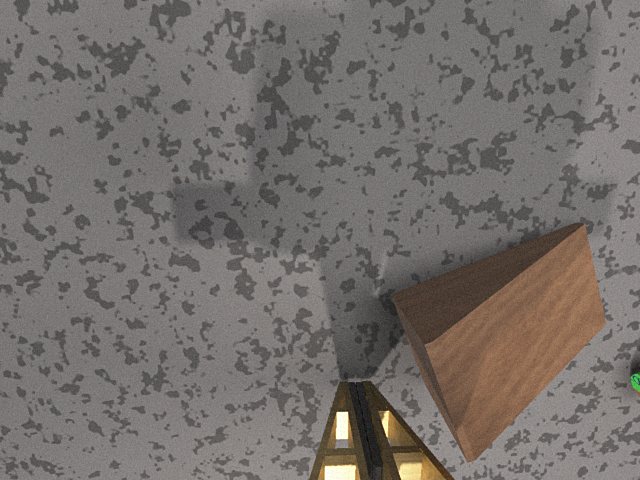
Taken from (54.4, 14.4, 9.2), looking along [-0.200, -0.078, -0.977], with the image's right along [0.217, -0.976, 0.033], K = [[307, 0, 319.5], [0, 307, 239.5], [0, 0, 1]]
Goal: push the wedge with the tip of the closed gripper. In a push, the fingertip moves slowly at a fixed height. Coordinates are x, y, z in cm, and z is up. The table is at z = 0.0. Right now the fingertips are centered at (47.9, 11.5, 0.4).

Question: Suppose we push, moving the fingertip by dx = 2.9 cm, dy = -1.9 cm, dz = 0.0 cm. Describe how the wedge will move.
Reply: It slides, and turns clockwise by about 15° (seen from above).
